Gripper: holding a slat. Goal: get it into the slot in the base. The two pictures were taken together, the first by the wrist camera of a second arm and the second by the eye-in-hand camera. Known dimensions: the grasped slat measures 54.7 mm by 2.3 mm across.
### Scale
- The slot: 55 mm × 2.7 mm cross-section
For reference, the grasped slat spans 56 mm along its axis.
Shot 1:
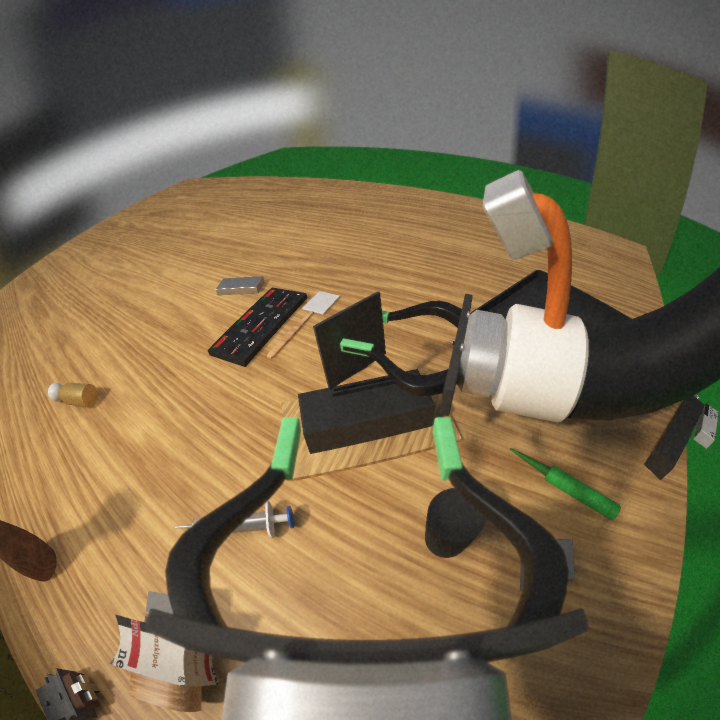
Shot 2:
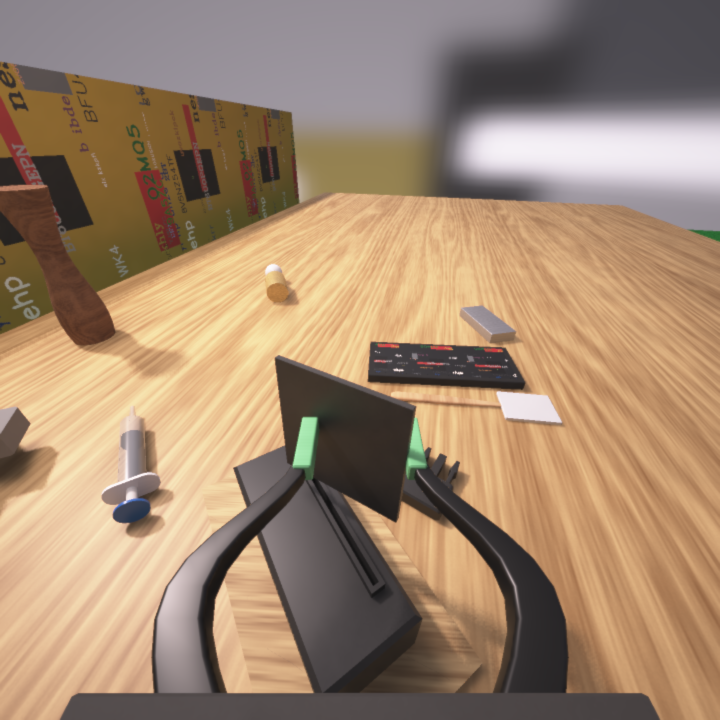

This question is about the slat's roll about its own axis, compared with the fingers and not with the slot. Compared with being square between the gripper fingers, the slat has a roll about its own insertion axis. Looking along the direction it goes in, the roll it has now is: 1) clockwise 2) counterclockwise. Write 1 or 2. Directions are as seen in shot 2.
1
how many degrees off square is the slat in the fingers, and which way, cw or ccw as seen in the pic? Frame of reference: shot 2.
30.5° cw
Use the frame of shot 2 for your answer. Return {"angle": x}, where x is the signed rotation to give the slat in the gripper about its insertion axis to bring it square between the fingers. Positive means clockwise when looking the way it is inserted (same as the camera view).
{"angle": -30.5}
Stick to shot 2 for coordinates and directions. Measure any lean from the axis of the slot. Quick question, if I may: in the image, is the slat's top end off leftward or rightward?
It is off 1.6° rightward.
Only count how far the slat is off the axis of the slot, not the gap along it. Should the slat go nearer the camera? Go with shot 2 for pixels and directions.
Yes
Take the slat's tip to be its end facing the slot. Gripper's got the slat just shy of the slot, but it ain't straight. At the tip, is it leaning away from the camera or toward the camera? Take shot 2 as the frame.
Toward
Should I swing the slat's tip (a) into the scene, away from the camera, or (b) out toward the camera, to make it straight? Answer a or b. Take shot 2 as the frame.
a
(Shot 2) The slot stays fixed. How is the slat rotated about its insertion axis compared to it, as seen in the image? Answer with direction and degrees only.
counterclockwise 27.1 degrees
